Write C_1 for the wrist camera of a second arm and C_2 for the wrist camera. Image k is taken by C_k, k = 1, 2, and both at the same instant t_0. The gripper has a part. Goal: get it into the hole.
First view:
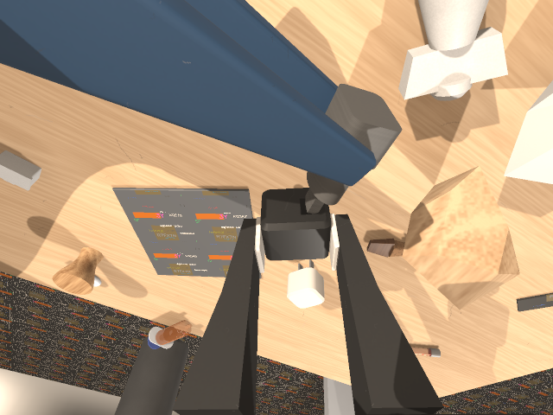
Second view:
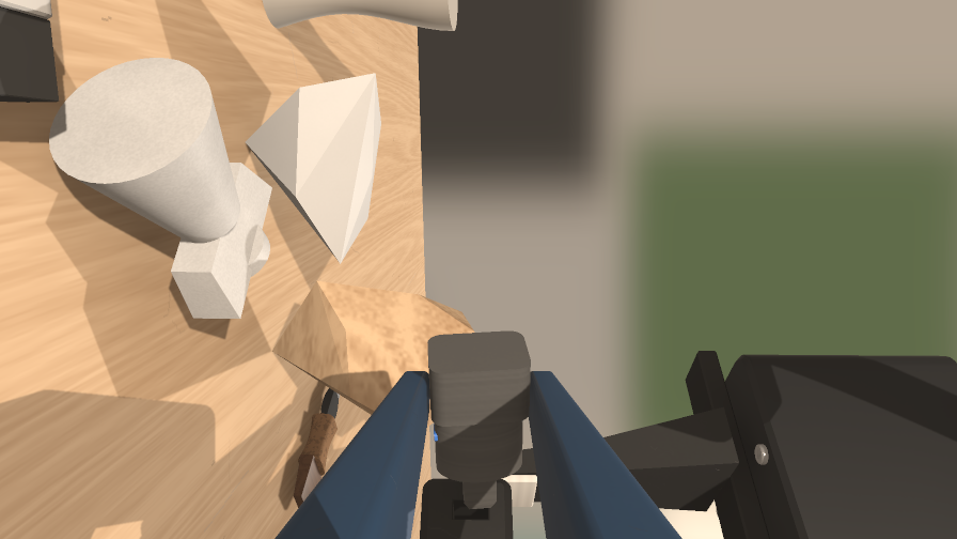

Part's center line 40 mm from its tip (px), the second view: [478, 369]
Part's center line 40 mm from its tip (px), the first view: [361, 120]
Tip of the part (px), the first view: [309, 208]
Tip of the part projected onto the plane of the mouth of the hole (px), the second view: [479, 505]
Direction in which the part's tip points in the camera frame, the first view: [-0.32, 0.66, 0.68]
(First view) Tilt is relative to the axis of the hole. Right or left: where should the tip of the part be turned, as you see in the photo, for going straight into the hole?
right
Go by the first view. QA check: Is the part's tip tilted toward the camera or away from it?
The tip is tilted 2° toward the camera.
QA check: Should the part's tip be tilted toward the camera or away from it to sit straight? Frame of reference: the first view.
The tip should be tilted 2° away from the camera.
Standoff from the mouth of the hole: 0.9 mm
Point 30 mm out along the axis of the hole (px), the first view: [306, 141]
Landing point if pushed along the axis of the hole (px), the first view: [309, 209]
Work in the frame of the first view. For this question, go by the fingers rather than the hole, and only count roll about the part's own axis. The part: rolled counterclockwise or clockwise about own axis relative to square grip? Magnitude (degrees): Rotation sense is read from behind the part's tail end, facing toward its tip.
Counterclockwise, 5°
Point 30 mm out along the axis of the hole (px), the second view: [470, 453]
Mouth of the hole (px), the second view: [470, 509]
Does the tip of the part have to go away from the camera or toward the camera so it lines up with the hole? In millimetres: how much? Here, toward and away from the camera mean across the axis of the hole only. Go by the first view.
Away, 2.2 mm
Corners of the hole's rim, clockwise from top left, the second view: [453, 499], [488, 499], [488, 518], [452, 518]
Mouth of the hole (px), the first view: [306, 205]
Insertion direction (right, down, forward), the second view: [0.00, 0.67, 0.74]
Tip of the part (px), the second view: [479, 504]
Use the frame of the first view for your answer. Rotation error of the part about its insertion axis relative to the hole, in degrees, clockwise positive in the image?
-5
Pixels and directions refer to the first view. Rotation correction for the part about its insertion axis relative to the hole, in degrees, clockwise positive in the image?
+5
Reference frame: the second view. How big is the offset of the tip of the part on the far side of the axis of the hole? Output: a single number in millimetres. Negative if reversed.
+0.8
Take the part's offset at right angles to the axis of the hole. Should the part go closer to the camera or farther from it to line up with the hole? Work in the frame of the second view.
Closer
